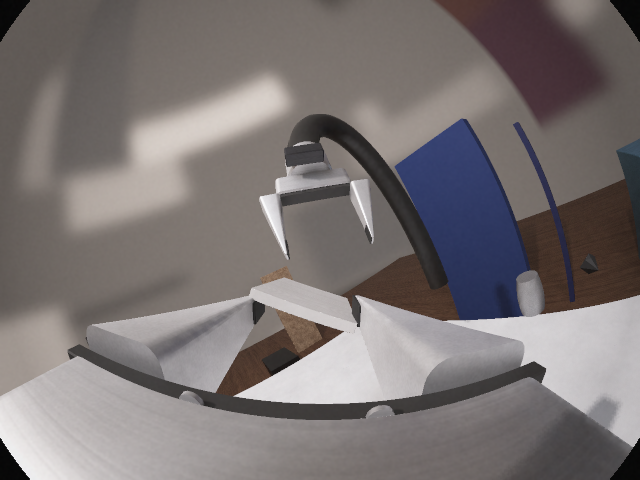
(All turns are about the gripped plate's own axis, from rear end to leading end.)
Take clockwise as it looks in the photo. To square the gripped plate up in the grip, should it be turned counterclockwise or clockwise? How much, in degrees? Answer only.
17° counterclockwise

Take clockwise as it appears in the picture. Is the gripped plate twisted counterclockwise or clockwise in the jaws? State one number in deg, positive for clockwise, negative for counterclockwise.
17

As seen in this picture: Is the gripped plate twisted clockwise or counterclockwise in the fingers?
Clockwise
